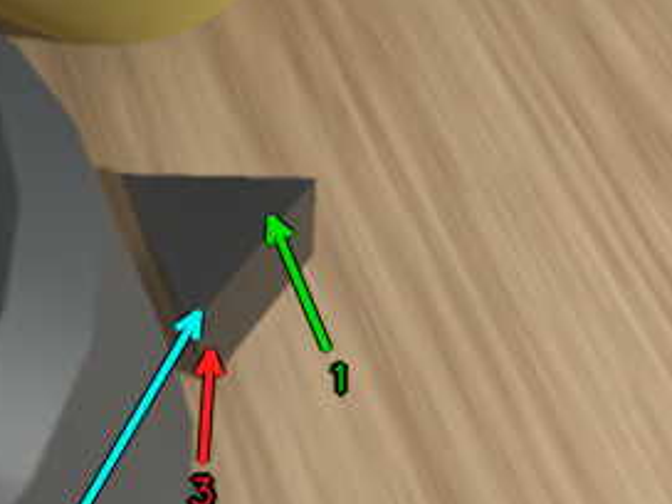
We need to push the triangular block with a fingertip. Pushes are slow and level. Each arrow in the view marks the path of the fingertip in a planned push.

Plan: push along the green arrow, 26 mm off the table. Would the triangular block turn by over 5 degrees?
Yes
